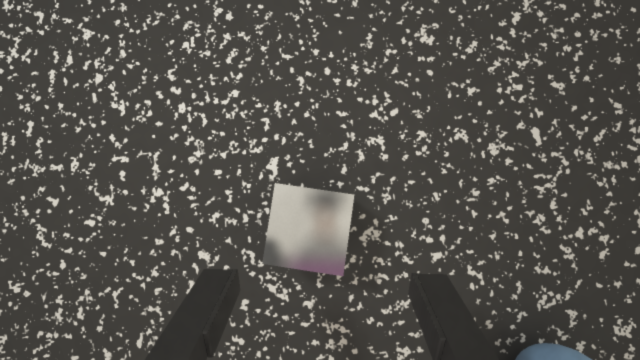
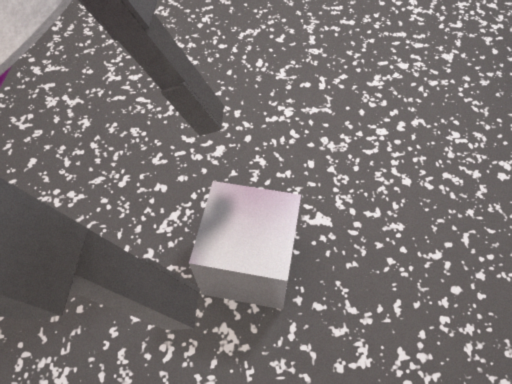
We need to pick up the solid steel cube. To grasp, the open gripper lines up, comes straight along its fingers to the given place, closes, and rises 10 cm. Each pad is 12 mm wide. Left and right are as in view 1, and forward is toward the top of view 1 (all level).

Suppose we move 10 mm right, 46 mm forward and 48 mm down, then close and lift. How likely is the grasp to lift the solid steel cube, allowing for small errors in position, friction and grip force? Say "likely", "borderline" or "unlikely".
unlikely
